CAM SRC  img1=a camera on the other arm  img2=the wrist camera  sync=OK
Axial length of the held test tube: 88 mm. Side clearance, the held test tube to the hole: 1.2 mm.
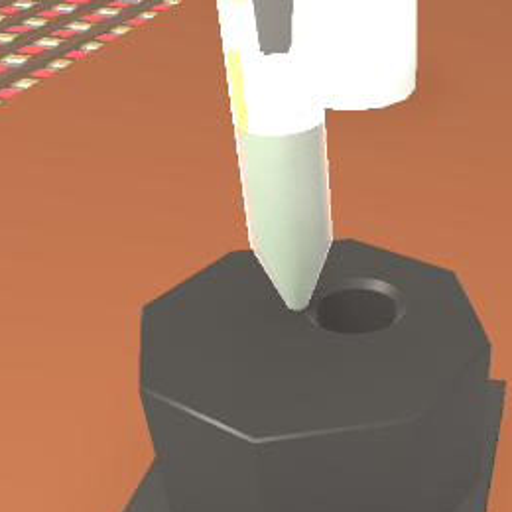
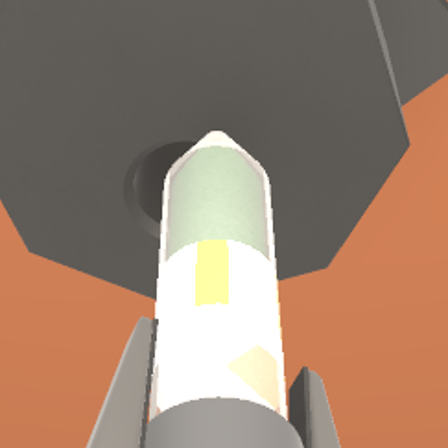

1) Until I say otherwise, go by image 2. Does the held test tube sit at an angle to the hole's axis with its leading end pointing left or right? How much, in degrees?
1° left
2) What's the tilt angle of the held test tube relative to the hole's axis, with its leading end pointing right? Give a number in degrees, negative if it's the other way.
-1
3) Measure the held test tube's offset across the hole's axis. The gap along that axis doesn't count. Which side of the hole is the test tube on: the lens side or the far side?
the lens side
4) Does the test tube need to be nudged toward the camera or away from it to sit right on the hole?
Away from it
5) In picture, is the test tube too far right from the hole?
Yes
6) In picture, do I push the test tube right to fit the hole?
No
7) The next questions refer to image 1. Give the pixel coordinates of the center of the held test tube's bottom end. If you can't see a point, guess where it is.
[297, 305]
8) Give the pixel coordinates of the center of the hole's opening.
[355, 304]
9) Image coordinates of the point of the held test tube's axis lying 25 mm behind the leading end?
[287, 204]
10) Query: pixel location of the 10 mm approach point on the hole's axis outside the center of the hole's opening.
[354, 267]
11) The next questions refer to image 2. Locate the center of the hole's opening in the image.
[187, 192]
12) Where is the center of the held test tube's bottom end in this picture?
[216, 141]
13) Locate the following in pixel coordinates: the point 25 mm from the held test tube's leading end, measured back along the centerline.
[217, 219]
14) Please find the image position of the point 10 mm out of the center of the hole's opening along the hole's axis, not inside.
[185, 222]
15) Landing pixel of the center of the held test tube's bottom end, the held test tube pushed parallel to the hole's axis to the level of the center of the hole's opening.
[216, 136]
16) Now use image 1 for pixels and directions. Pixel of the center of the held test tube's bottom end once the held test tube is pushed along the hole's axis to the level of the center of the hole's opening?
[298, 312]
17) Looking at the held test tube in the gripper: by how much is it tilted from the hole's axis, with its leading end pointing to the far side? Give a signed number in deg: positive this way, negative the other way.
-1
